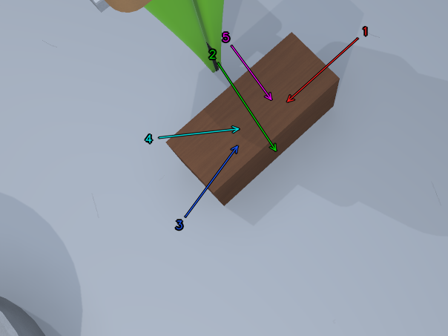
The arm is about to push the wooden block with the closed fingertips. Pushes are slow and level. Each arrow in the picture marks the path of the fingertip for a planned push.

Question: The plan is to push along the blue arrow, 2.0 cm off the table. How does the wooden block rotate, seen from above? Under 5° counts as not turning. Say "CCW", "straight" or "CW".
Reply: straight
